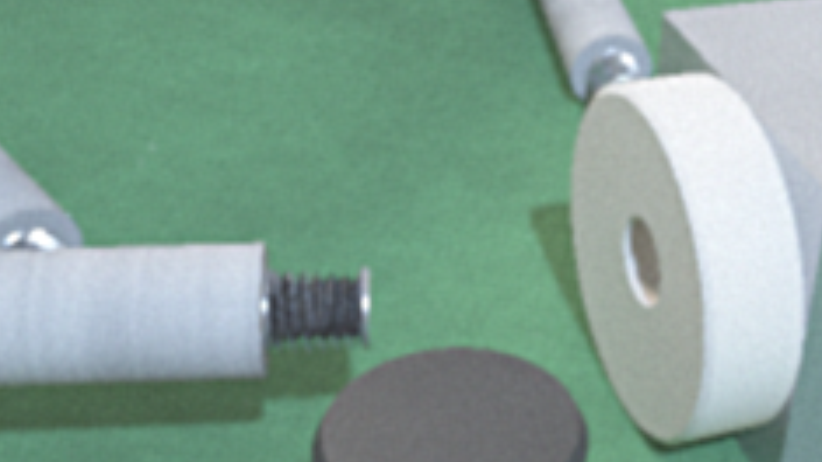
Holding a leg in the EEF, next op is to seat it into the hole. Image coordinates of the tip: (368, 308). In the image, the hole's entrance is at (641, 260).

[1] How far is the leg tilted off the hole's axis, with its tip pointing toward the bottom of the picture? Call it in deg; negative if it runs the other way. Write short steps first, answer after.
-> Tip at (368, 308)
50 mm back along its center line: (80, 316)
If it were straight, that would be at (78, 360)
The difference has a component of 43.8 px toward the top of the picture
At about 5.71 px/mm, that's 43.8 / 5.71 = 7.7 mm
Its back end leans asin(7.7 / 50) = 9° that way, so its tip points toward the bottom of the picture
Answer: 9

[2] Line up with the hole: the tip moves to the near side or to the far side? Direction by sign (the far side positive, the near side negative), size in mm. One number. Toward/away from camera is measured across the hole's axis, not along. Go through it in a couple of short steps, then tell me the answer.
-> Tip at (368, 308), hole at (641, 260)
Gap along the axis ≈ 55.8 mm
Pushed straight in, it lands at (644, 258)
Its miss has a component of 3.0 px to the near side
Scale that way ≈ 1.73 px/mm
Offset = 3.0 / 1.73 = 1.7 mm
Answer: 1.7

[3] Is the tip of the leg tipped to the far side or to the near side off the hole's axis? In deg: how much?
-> 9° to the near side

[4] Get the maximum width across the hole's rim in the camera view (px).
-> 86

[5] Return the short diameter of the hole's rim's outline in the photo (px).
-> 30

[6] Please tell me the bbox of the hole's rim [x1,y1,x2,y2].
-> [625, 218, 658, 302]

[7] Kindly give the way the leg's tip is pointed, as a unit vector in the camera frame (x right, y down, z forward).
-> [0.97, -0.01, 0.22]

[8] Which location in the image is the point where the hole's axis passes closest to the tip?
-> (367, 309)
